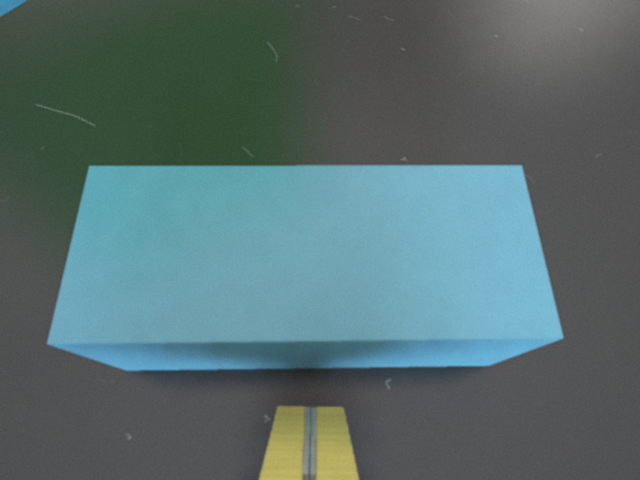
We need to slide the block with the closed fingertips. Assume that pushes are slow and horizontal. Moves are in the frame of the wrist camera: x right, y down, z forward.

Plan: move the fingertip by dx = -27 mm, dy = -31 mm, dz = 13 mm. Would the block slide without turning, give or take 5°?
No

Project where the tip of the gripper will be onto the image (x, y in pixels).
(213, 314)

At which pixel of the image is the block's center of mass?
(308, 275)
